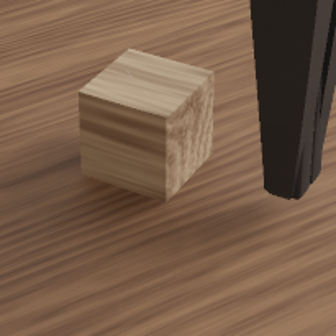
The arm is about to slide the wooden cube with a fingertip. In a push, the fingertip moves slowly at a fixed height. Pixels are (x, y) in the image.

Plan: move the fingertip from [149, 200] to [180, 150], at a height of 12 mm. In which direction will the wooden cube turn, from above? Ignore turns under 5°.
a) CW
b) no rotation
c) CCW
c
